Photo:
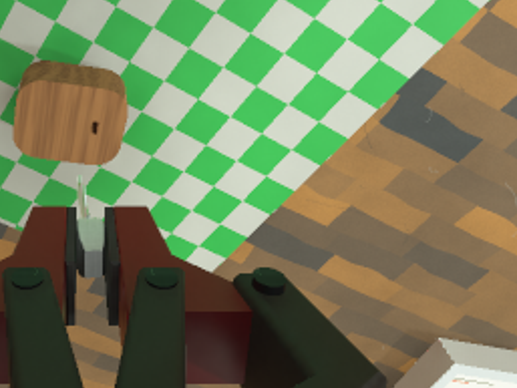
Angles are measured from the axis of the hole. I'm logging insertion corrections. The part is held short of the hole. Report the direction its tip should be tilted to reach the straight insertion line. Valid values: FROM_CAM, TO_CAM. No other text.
TO_CAM
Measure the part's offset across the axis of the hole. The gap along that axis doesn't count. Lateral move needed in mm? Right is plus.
4 mm
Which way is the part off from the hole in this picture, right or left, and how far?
Left, 4 mm
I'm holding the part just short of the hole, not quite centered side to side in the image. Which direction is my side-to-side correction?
Rightward.
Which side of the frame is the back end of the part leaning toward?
Right
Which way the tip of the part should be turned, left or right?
It should be turned to the right.
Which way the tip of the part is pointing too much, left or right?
It points too much to the left.
